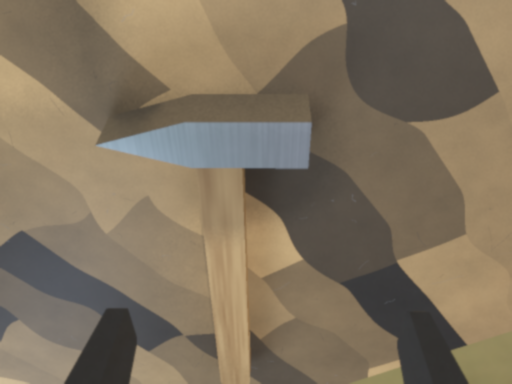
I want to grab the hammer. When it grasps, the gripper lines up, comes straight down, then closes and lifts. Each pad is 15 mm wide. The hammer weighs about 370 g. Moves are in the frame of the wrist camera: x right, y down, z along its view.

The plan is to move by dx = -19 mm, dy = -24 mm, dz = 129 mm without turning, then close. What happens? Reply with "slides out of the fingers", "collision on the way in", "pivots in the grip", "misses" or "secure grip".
secure grip

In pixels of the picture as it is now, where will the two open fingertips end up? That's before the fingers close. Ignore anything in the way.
(161, 207) and (286, 207)

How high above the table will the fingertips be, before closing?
13 mm

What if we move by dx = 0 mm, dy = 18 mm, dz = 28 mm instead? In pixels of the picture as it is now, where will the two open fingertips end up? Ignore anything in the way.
(157, 356) and (372, 359)

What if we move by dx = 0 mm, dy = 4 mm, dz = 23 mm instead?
(153, 316) and (377, 319)

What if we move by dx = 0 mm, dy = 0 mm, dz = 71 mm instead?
(180, 272) and (345, 274)

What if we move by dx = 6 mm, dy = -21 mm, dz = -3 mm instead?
(153, 238) and (430, 240)

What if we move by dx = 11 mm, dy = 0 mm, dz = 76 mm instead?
(209, 270) and (371, 272)

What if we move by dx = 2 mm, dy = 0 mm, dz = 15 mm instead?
(152, 307) and (390, 310)
